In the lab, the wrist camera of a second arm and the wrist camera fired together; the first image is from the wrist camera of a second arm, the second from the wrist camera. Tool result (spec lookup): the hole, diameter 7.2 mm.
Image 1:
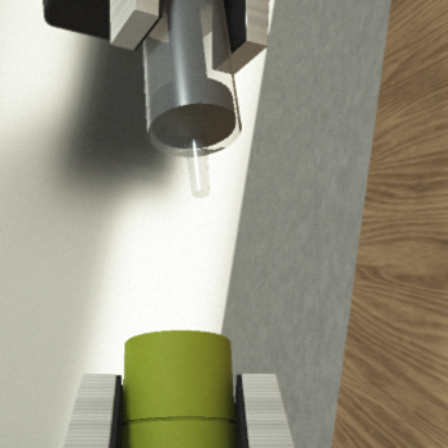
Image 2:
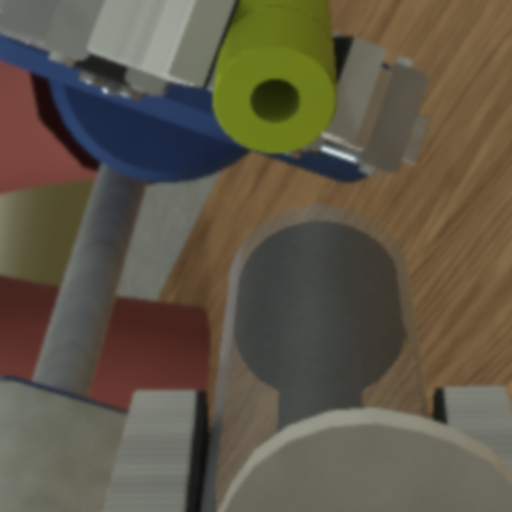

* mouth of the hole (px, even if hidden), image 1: (177, 341)
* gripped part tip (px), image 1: (201, 194)
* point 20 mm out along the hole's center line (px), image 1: (176, 230)
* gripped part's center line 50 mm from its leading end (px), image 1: (182, 9)
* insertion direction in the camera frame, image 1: [0.02, 0.88, -0.48]
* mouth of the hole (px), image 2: (275, 100)
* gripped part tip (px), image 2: (319, 215)
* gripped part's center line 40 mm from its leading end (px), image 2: (321, 454)
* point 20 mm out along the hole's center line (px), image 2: (273, 178)
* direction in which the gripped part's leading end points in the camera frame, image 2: [-0.01, -0.31, 0.95]
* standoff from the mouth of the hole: 28.5 mm
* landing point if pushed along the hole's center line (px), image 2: (313, 98)
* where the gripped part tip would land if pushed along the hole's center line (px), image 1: (206, 344)

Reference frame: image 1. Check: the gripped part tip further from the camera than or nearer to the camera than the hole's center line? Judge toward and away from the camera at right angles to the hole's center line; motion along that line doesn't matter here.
further

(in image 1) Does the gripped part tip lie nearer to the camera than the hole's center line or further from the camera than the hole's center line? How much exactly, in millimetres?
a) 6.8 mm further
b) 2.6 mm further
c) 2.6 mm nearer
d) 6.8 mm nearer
b

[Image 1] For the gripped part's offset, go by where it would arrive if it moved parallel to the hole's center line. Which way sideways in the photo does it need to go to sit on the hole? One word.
left

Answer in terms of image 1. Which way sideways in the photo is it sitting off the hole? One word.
right

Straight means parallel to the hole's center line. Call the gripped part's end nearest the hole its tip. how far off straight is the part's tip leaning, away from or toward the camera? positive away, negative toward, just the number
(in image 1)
-3.6°

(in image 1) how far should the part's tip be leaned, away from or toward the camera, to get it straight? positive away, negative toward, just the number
+3.6°

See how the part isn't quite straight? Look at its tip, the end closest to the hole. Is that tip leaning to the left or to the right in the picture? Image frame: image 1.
Right

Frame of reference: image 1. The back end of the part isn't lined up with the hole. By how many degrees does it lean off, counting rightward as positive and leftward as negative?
-3.1°

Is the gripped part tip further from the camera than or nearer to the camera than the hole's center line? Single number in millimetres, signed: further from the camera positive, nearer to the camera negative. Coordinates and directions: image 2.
-0.3
